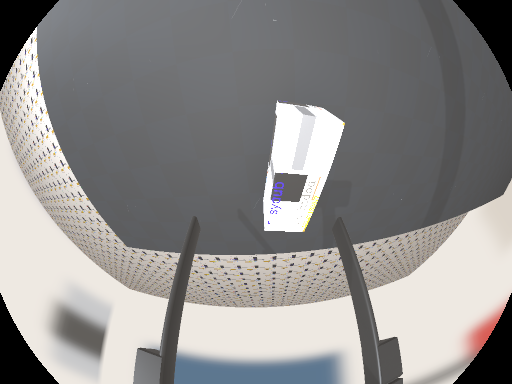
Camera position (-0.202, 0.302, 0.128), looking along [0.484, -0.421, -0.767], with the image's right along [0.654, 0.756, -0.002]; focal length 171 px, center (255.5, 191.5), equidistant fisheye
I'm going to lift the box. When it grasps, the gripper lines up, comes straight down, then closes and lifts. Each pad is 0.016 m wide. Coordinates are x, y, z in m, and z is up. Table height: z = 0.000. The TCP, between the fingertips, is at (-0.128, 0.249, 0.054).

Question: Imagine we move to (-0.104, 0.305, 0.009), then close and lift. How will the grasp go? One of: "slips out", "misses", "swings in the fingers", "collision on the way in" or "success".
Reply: collision on the way in

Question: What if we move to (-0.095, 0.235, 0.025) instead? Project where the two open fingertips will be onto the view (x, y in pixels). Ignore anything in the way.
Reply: (225, 222) and (324, 222)
